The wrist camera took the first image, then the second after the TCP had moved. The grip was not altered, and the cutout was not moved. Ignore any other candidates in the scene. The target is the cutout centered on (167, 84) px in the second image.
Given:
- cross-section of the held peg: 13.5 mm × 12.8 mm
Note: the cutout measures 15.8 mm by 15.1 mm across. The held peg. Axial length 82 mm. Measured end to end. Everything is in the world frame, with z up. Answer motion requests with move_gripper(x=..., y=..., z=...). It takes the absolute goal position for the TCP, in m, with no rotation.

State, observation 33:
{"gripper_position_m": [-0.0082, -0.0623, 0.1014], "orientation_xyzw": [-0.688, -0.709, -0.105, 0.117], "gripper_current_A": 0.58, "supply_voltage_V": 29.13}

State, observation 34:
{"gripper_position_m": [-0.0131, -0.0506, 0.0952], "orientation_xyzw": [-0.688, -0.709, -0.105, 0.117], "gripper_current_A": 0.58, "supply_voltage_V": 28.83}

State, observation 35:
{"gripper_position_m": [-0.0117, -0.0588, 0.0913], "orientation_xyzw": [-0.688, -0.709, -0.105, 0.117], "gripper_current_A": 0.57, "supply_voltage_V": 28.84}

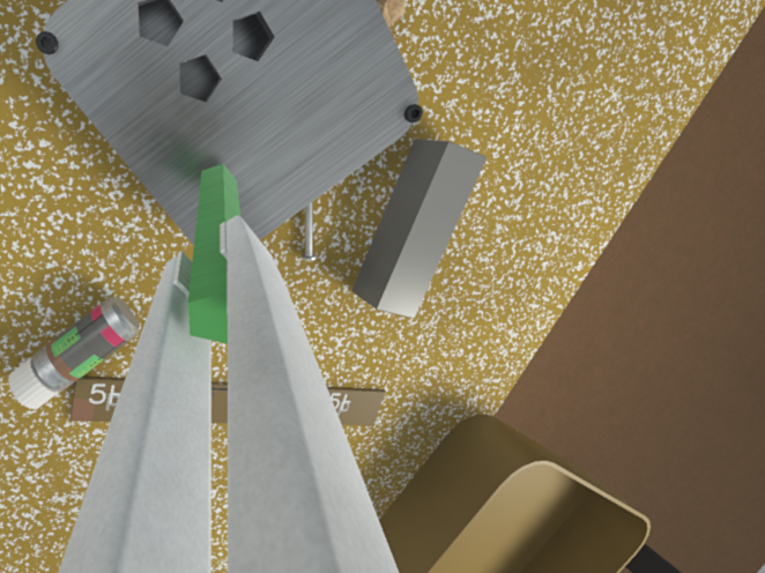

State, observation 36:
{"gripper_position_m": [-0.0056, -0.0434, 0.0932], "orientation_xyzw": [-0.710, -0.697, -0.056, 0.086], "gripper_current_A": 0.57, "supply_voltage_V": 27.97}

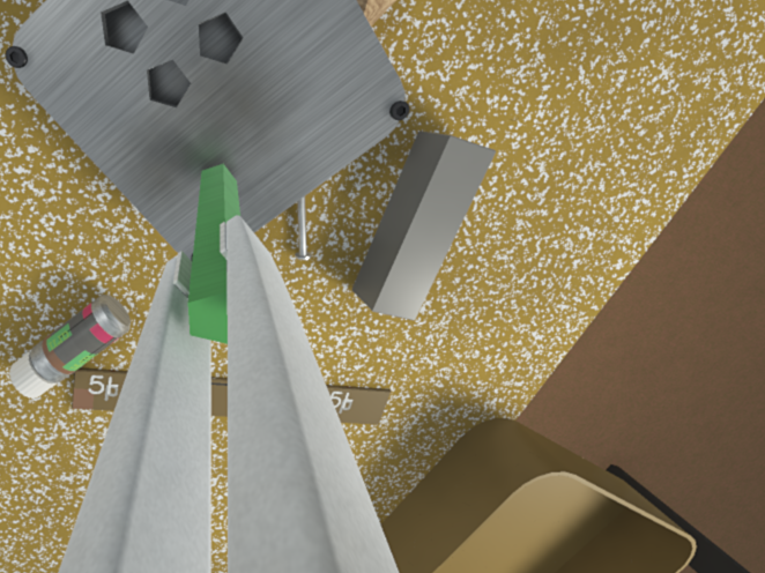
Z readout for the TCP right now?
0.0932
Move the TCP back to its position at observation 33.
move_gripper(x=-0.0082, y=-0.0623, z=0.1014)
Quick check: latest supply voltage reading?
27.97 V
